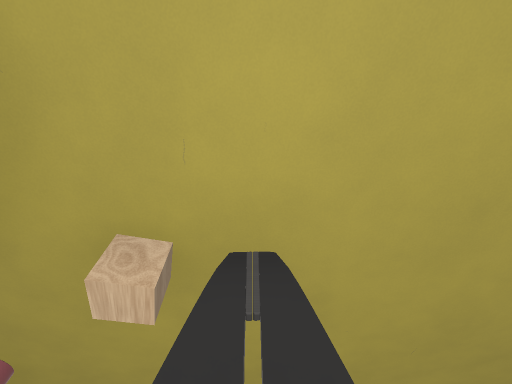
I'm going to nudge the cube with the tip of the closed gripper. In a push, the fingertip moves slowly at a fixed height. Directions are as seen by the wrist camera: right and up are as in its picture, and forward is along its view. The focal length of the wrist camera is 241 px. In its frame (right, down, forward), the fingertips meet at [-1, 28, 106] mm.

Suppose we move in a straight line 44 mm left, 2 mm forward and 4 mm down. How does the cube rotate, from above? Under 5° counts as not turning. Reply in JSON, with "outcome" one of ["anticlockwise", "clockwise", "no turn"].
{"outcome": "anticlockwise"}
